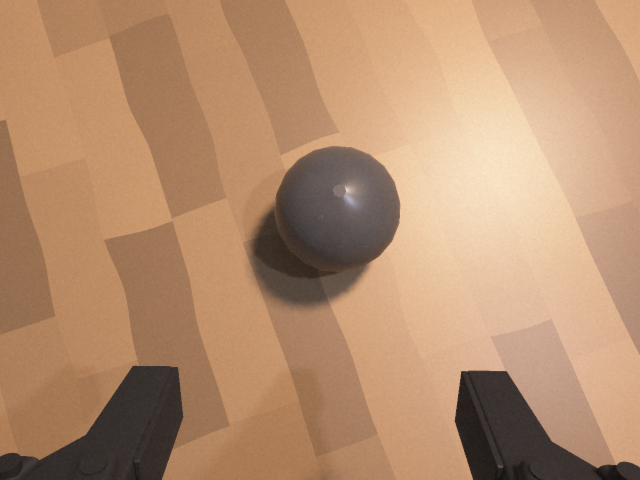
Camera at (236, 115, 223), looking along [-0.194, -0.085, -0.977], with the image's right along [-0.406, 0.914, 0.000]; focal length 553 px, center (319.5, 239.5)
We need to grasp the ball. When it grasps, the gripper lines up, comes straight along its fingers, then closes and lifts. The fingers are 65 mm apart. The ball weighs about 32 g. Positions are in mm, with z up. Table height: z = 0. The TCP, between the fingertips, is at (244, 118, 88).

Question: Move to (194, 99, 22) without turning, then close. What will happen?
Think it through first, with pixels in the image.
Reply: Open fingertips: (239, 233) and (414, 235)
Their height above the table: 22 mm
Way in: clear.
The fingers overlap it by 19 mm from their tips.
Width at the pads: 44 mm
Once gripped, the pads press on it about 15° from head-on.
Weight: about 32 g
Center of mass: (337, 209)
The pads can hold that.
Answer: It's held firmly, and lifts cleanly.
